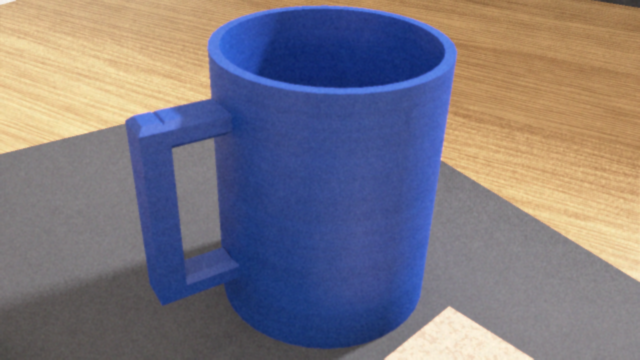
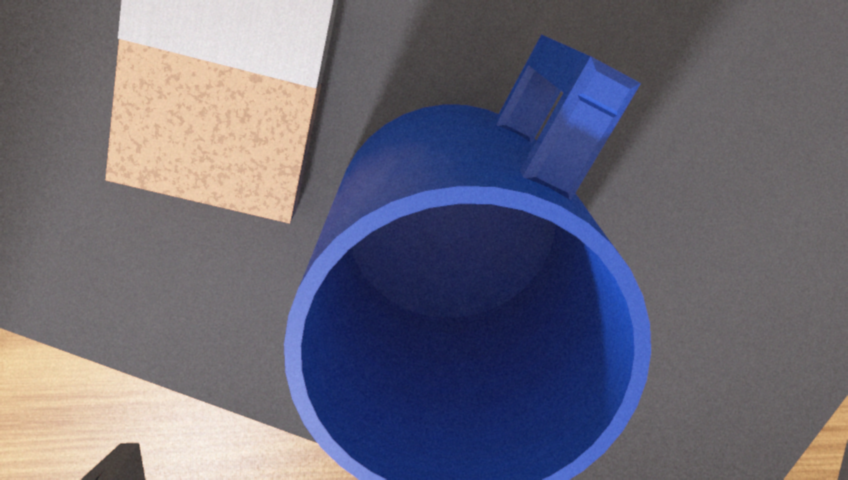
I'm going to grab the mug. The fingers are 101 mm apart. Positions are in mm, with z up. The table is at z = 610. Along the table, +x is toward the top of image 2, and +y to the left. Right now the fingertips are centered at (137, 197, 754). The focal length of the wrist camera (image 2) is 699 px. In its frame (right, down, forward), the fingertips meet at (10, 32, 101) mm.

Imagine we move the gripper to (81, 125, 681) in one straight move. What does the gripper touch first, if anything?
The mug

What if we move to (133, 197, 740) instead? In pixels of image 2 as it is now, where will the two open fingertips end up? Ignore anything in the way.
(178, 430) and (789, 427)

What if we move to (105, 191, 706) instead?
(268, 443) and (716, 441)
